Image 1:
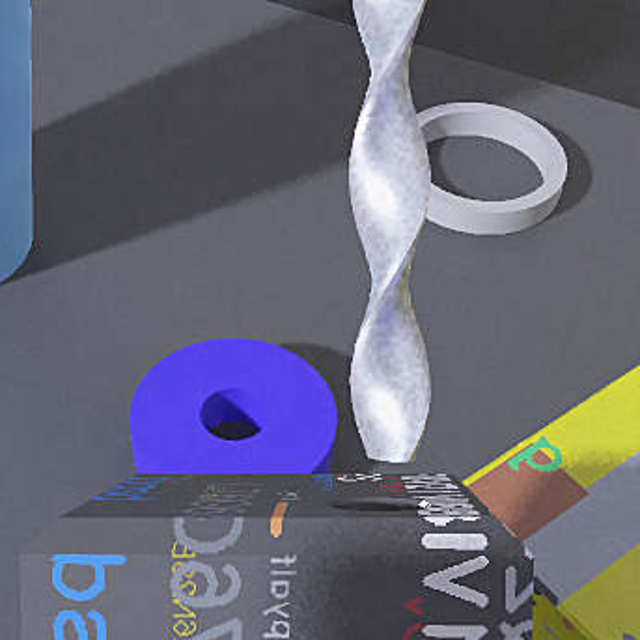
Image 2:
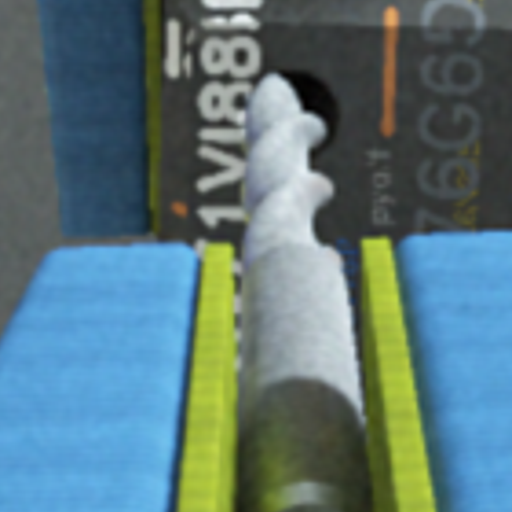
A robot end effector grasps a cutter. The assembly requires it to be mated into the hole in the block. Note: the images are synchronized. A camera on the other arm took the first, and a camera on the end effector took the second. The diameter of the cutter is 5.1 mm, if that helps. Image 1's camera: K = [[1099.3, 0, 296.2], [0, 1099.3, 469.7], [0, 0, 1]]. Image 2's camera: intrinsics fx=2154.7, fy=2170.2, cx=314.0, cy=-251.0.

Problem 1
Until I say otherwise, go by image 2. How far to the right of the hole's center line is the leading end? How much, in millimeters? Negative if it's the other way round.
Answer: -0.7
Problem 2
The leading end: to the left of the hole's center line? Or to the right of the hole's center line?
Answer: left
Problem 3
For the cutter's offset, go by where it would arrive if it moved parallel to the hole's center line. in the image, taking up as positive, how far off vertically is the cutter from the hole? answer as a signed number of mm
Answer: +1.2 mm
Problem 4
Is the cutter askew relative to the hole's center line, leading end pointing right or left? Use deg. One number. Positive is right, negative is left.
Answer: 0
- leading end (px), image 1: (390, 458)
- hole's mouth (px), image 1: (378, 504)
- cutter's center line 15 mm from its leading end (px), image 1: (390, 220)
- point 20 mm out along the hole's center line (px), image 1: (379, 193)
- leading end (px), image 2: (282, 112)
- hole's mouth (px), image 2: (292, 118)
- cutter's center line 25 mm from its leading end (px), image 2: (289, 231)
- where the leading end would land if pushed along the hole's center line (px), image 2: (282, 100)
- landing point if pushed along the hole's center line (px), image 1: (390, 506)
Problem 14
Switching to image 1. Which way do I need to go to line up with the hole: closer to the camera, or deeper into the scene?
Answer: Deeper into the scene.
